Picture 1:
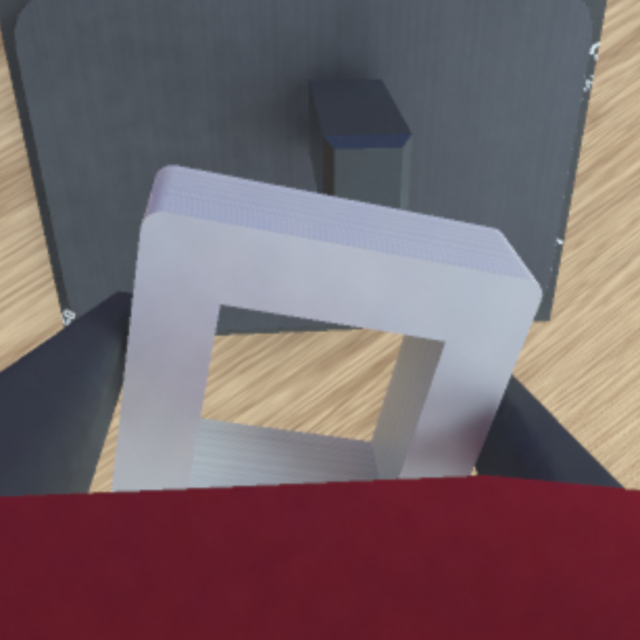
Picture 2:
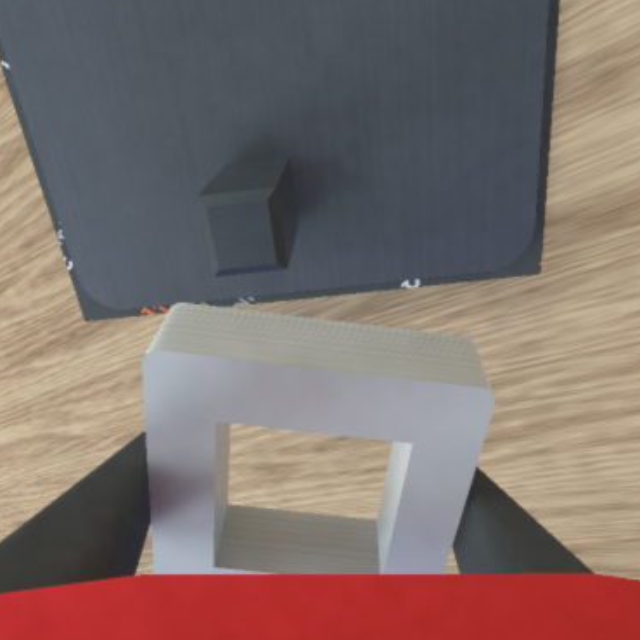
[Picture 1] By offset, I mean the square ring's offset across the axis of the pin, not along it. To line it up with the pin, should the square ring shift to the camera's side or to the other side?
the other side

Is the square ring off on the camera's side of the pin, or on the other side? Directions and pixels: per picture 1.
the camera's side

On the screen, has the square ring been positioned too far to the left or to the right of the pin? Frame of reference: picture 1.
It has been positioned too far to the left.

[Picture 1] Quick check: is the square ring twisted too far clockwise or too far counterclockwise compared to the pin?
clockwise

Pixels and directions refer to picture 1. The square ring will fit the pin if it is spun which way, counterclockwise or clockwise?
counterclockwise
